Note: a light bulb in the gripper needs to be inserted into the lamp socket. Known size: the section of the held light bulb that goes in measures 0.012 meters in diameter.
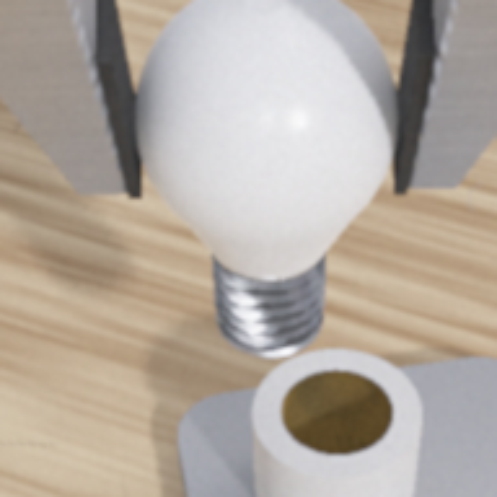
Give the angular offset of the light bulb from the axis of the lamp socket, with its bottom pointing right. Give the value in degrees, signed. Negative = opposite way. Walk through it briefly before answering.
Bottom at (270, 320)
30 mm back along its center line: (266, 87)
If it were straight, that would be at (266, 87)
The difference has a component of 0.0 px right
At about 11.01 px/mm, that's 0.0 / 11.01 = 0.0 mm
Its rear end leans asin(0.0 / 30) = 0° that way
=> 0
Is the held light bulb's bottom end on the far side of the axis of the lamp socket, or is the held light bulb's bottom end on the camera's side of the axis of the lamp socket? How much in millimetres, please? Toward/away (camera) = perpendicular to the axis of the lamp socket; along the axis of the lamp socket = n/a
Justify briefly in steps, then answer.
Bottom at (270, 320), lamp socket at (337, 411)
Gap along the axis ≈ 11.8 mm
Pushed straight in, it lands at (271, 393)
Its miss has a component of 17.6 px away from the camera
Scale that way ≈ 6.61 px/mm
Offset = 17.6 / 6.61 = 2.7 mm
=> far side, 2.7 mm
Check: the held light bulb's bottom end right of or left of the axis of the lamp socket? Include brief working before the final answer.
Bottom at (270, 320), lamp socket at (337, 411)
Gap along the axis ≈ 11.8 mm
Pushed straight in, it lands at (271, 393)
Its miss has a component of 66.0 px left
Scale that way ≈ 8.75 px/mm
Offset = 66.0 / 8.75 = 7.5 mm
=> left
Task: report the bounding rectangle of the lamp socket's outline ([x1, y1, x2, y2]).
[280, 369, 393, 455]
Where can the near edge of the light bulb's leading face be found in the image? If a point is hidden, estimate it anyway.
(268, 360)
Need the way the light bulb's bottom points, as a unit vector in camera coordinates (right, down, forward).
[0.01, 0.60, 0.80]
